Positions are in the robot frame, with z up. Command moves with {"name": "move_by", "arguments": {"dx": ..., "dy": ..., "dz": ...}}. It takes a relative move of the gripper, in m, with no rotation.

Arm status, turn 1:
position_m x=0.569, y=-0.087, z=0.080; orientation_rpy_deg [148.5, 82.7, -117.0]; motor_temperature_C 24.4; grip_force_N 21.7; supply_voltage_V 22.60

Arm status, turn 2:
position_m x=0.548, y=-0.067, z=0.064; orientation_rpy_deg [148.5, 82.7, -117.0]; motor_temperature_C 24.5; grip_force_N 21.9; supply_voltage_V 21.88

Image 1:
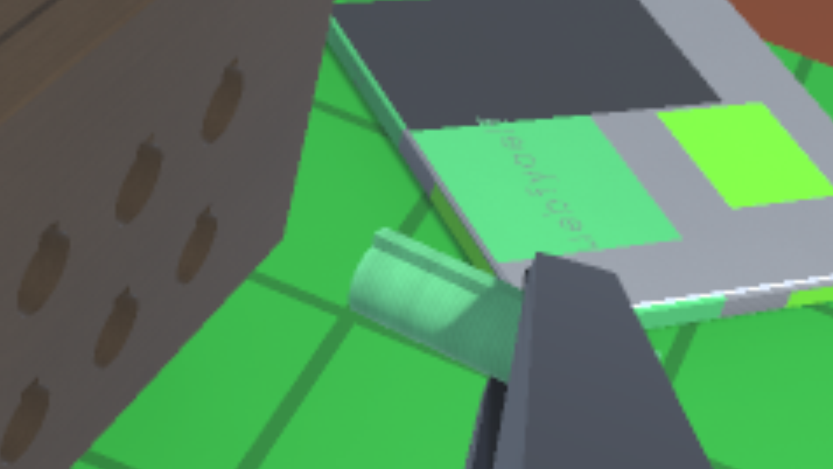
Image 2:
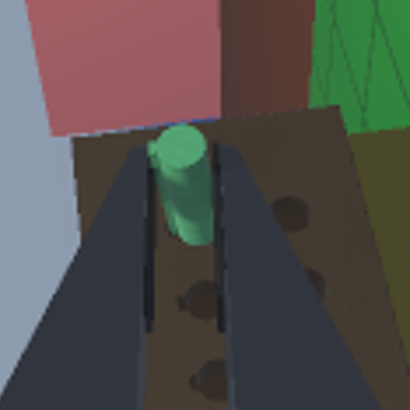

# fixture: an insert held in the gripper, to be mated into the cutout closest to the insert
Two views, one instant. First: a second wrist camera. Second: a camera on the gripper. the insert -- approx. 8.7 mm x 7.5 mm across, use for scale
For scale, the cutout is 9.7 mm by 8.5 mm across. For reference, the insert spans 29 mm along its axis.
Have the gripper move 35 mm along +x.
{"name": "move_by", "arguments": {"dx": 0.035, "dy": 0.000, "dz": 0.000}}
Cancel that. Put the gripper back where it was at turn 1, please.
{"name": "move_by", "arguments": {"dx": 0.021, "dy": -0.020, "dz": 0.016}}
